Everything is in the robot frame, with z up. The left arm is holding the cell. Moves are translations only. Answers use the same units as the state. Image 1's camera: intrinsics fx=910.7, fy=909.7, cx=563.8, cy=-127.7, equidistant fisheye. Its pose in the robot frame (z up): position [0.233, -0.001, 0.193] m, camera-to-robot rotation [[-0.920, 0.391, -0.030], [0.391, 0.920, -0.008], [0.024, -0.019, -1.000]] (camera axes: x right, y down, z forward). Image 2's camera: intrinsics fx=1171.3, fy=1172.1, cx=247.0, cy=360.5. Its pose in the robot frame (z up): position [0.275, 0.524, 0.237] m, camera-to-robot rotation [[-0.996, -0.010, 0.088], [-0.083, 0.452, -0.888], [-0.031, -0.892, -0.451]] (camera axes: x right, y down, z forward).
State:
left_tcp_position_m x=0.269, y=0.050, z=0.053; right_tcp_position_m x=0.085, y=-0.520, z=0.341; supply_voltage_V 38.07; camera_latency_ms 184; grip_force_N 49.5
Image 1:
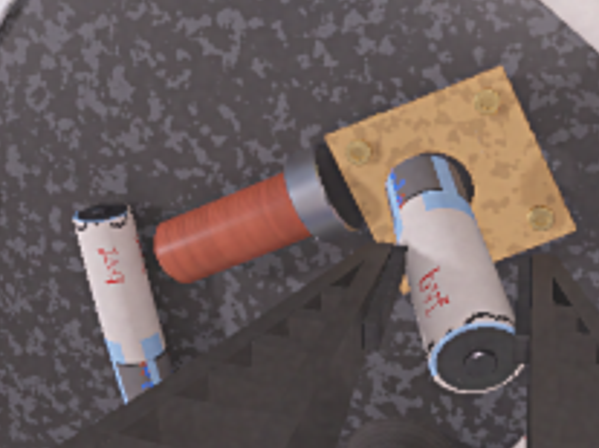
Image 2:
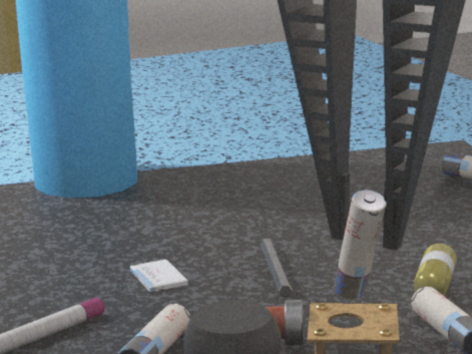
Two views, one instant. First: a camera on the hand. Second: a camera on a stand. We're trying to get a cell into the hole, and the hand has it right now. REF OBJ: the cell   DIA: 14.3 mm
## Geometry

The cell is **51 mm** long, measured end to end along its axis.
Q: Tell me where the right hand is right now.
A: x=0.085, y=-0.520, z=0.341
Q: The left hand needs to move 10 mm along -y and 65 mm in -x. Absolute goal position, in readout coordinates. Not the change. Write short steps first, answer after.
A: Now at x=0.269, y=0.050, z=0.053
Move by x=-0.065, y=-0.010, z=0.000
x: 0.269 - 0.065 = 0.204
y: 0.050 - 0.010 = 0.040
z: 0.053 + 0.000 = 0.053
Answer: x=0.204, y=0.040, z=0.053
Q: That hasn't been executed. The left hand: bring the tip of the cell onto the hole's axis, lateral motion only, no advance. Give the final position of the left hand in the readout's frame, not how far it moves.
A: x=0.270, y=0.055, z=0.053
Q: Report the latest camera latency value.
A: 184 ms
